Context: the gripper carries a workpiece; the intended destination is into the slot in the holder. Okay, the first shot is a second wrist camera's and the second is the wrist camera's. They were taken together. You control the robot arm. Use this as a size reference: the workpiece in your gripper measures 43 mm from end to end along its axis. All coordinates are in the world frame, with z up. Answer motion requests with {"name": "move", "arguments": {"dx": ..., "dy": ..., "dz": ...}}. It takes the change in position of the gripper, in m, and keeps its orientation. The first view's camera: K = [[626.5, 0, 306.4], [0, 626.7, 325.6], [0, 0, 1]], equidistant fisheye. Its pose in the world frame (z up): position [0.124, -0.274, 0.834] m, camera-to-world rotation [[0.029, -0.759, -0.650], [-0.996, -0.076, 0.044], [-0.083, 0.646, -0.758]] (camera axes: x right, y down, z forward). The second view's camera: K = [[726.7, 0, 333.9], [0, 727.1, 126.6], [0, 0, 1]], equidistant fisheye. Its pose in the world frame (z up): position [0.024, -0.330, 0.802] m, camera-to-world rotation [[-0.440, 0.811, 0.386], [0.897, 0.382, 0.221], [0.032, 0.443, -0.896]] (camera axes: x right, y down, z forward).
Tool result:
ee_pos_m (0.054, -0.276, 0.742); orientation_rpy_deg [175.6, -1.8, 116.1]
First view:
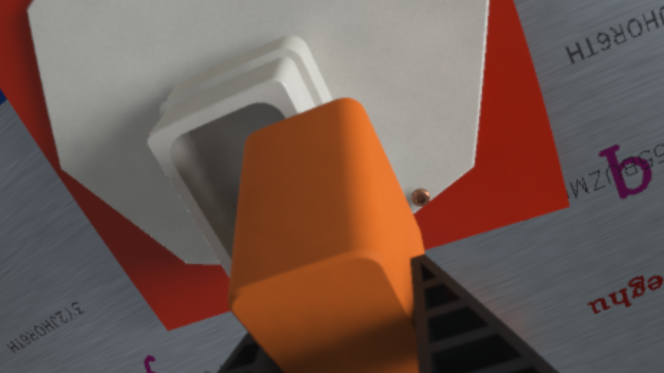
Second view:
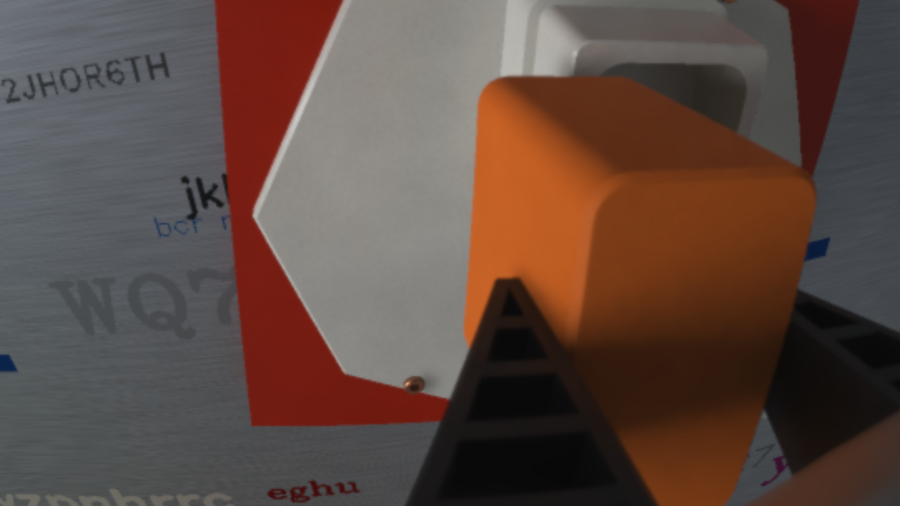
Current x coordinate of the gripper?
0.054

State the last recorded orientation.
[175.6, -1.8, 116.1]

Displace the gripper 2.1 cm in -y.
{"name": "move", "arguments": {"dx": 0.000, "dy": -0.021, "dz": 0.000}}
